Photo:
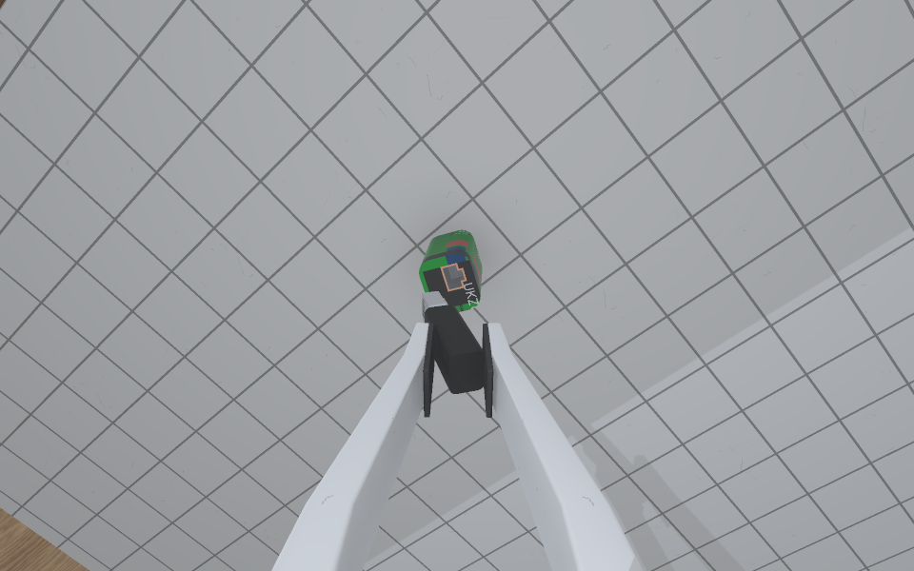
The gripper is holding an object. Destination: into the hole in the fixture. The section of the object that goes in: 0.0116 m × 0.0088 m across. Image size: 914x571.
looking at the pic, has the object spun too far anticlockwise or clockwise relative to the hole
clockwise
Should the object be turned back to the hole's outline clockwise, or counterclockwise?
counterclockwise
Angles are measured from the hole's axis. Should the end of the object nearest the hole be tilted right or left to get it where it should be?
right
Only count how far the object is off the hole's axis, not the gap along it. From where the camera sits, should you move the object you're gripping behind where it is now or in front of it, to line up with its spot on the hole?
Behind
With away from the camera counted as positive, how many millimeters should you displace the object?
10.4 mm
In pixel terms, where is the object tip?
(430, 305)
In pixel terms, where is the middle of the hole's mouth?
(452, 277)
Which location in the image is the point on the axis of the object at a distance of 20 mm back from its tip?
(443, 329)
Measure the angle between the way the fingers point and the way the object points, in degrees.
18
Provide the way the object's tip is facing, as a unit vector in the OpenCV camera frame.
[-0.29, -0.41, 0.87]
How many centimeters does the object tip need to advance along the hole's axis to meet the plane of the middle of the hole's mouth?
6.10 cm
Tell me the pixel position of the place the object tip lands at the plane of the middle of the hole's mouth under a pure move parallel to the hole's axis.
(444, 255)
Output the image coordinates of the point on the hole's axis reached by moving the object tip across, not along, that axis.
(440, 331)
